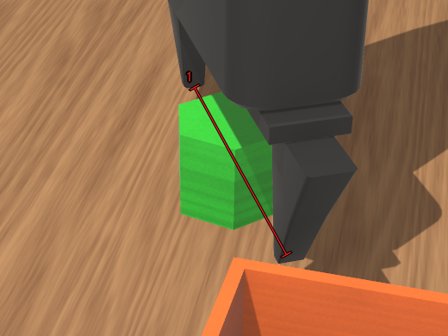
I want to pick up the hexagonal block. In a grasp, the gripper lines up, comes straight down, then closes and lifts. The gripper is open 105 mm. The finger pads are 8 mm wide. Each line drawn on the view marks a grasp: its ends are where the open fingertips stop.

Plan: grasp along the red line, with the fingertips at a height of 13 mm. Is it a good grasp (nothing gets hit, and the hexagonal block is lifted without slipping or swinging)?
Yes.
